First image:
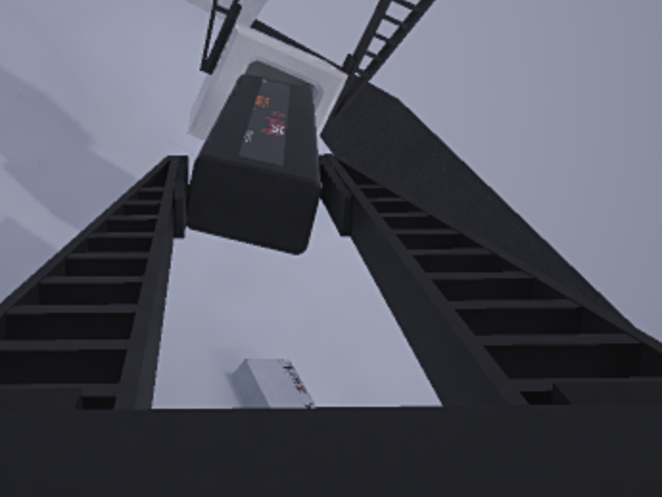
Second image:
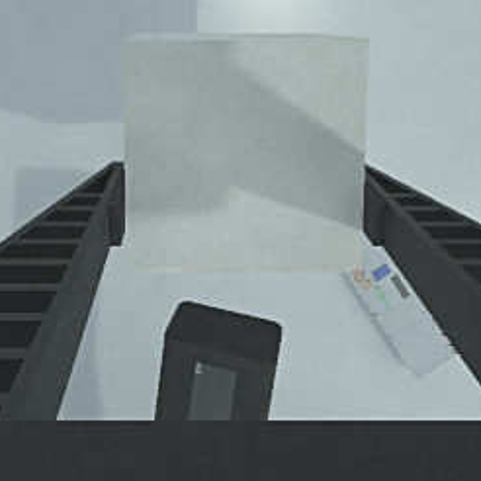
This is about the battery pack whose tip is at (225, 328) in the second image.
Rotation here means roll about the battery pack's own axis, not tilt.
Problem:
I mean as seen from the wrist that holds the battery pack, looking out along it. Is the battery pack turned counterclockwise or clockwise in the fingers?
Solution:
Clockwise

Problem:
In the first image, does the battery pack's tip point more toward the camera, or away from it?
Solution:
Away

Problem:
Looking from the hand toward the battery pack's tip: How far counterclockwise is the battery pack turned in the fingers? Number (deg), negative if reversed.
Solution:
-11

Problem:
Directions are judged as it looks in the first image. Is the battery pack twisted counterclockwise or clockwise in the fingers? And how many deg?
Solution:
11° clockwise

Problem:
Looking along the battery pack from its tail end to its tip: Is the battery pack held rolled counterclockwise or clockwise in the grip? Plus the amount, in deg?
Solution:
11° clockwise
